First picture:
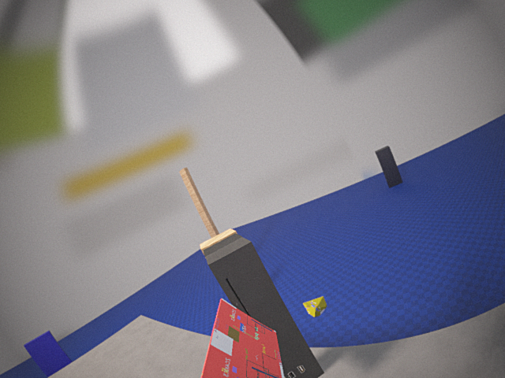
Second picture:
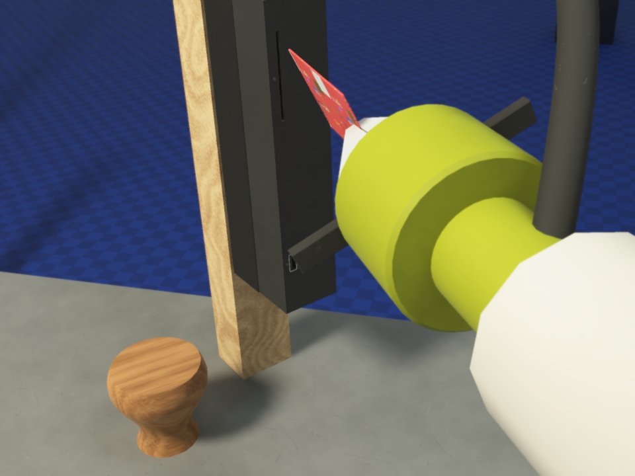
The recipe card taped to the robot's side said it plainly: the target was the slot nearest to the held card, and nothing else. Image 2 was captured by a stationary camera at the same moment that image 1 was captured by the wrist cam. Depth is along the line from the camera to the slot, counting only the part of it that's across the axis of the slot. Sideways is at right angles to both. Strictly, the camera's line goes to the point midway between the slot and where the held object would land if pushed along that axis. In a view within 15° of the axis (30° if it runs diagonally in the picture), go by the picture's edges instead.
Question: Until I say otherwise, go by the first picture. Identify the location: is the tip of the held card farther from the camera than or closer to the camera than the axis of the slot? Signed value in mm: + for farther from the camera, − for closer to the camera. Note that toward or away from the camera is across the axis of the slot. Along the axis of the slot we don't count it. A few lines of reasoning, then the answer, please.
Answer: The first picture: tip at (249, 316), slot at (240, 302)
The second picture: tip at (310, 88), slot at (280, 77)
Let g be the gap along the axis, d the offset away from the first picture's camera, and s the offset to the right in the first picture
s ≈ 0.0 mm
In the first picture it looks 13.6 mm out along the axis: 0.46 g + 0.89 d = 13.6
In the second picture it looks -1.0 mm across the axis (down is positive): 0.86 d - 0.51 s = -1.0
Solving: g = 31.8 mm, d = -1.2 mm
Answer: -1.2
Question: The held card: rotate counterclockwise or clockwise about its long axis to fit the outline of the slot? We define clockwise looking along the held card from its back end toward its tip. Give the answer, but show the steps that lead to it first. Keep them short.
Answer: Across its tip, its midline runs from (222, 299) to (274, 330)
Matched to the slot, that would run from (233, 292) to (263, 337)
So it's rolled about 25° counterclockwise
Answer: clockwise
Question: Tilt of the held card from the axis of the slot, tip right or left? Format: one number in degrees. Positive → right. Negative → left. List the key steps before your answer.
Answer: Tip at (249, 316)
50 mm back along its center line: (249, 361)
If it were straight, that would be at (272, 352)
The difference has a component of 24.8 px left
At about 1.7 px/mm, that's 24.8 / 1.7 = 14.6 mm
Its back end leans asin(14.6 / 50) = 17° that way, so its tip points right
Answer: 17
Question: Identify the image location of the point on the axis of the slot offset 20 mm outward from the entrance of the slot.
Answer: (246, 311)
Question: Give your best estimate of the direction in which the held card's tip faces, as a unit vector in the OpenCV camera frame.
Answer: [-0.01, -0.01, 1.00]
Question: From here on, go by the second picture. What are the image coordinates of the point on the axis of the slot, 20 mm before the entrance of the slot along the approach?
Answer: (299, 85)
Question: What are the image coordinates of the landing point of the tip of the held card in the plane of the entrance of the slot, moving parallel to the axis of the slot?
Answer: (280, 75)
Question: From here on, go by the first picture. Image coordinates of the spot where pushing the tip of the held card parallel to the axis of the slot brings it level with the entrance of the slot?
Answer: (240, 301)
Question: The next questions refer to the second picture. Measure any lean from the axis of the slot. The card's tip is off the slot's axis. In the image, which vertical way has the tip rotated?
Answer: Up
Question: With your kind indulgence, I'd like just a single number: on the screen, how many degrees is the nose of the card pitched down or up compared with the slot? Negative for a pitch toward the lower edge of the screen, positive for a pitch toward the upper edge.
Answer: +8°
